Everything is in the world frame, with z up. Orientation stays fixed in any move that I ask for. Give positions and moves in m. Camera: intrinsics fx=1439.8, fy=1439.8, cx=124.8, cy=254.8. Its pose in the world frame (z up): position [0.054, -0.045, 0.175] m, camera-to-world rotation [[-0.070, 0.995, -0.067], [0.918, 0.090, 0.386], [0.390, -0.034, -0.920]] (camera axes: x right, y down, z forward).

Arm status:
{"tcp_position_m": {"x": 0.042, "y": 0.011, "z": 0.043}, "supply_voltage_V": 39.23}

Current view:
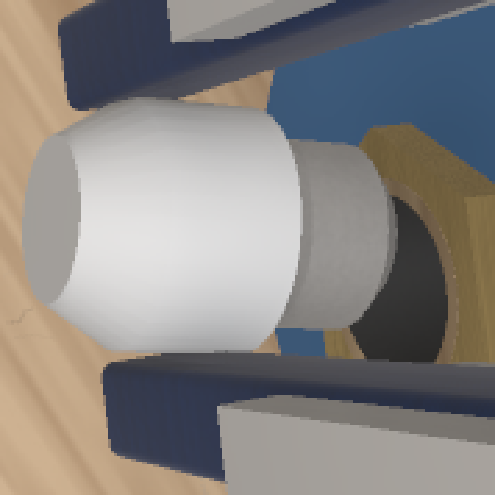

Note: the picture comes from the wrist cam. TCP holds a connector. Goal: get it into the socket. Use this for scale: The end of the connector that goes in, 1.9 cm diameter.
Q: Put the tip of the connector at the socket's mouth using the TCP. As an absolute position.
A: {"x": 0.047, "y": 0.015, "z": 0.043}
